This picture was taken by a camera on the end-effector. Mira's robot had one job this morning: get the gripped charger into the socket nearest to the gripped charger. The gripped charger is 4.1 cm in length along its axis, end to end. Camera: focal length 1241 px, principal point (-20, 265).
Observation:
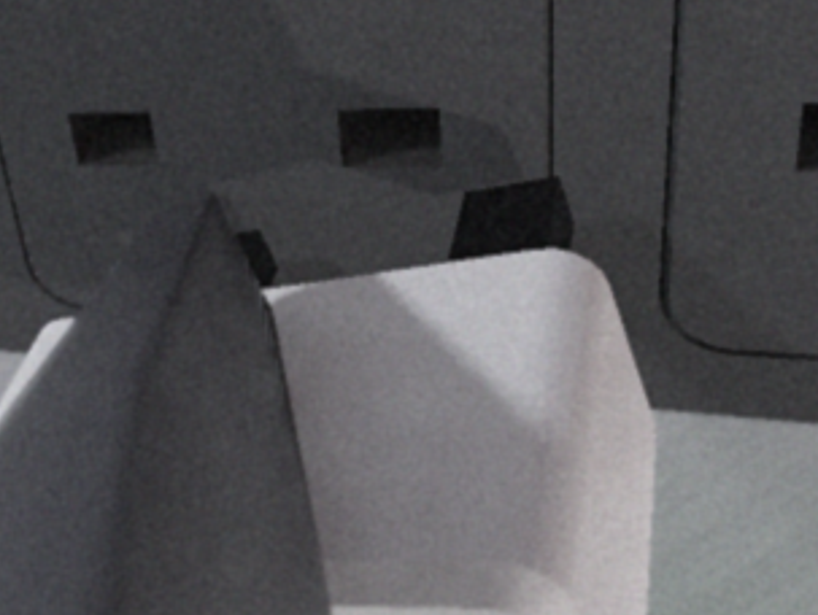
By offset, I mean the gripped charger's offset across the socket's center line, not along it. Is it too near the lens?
No
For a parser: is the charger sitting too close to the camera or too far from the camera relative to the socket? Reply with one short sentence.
It is too far from the camera.
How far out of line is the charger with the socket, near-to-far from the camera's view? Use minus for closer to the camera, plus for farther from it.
+1 mm
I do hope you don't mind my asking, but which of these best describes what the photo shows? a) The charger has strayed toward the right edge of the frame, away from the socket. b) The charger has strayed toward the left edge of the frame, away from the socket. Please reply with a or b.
a
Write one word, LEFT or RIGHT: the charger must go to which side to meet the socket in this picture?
LEFT
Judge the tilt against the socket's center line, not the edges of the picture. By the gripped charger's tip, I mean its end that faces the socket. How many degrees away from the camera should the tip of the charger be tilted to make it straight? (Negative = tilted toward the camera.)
4.4°
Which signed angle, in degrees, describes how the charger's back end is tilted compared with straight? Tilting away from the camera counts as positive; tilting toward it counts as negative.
+4.4°
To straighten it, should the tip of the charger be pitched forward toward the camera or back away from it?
The tip should be pitched back away from the camera.
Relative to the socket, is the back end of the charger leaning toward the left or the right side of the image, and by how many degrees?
Toward the right side, 1.9 degrees
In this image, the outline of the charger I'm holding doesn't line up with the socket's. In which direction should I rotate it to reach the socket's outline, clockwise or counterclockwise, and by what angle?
Clockwise, 14.2°.
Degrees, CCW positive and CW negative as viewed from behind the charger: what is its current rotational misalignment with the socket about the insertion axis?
14.2°
